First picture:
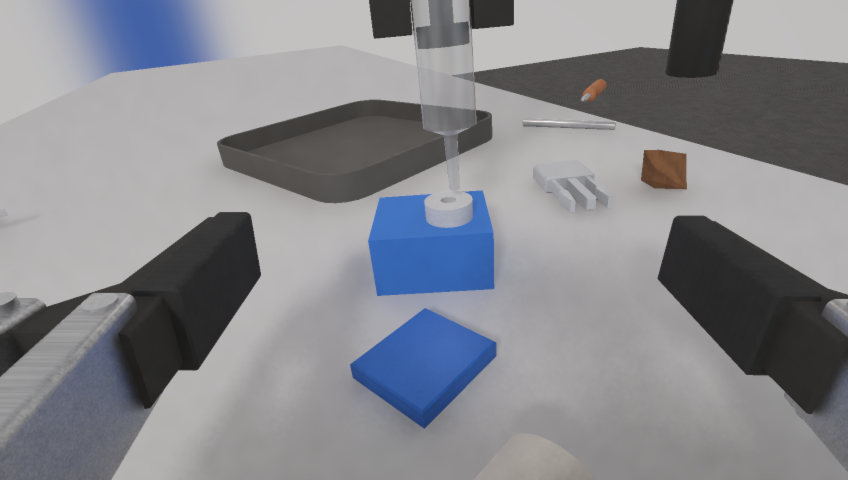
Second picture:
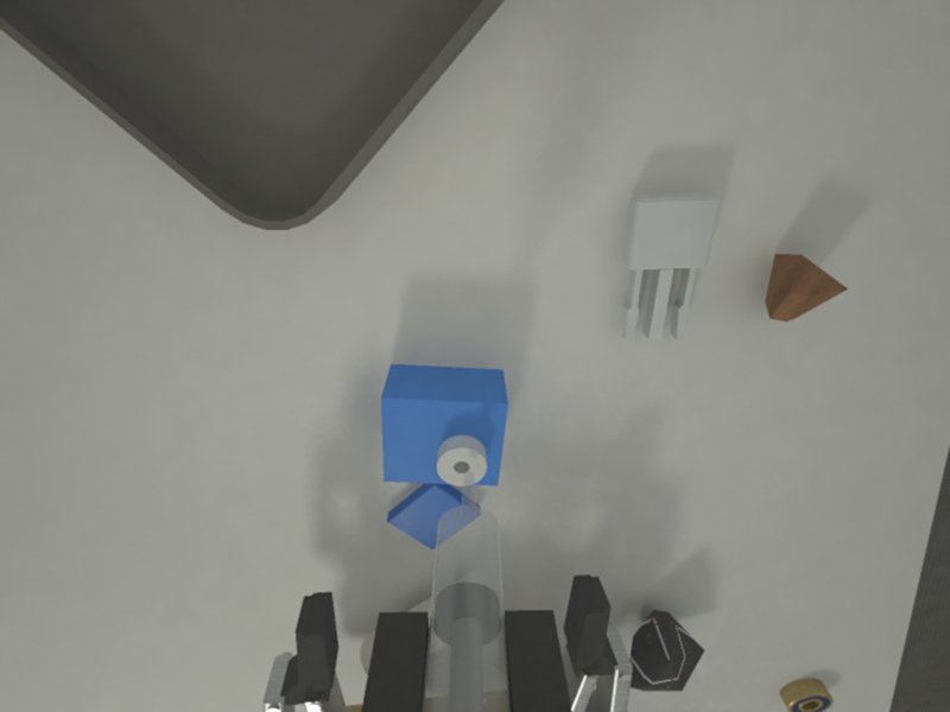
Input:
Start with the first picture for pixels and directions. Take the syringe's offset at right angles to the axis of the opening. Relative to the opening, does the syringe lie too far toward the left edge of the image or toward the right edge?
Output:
It lies too far toward the right edge.

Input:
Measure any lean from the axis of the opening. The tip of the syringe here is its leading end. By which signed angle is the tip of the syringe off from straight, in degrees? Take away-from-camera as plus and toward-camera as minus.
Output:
-2°

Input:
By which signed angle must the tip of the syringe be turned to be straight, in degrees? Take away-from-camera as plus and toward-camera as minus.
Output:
+2°

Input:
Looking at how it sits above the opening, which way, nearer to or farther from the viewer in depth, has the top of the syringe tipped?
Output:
Away from the viewer
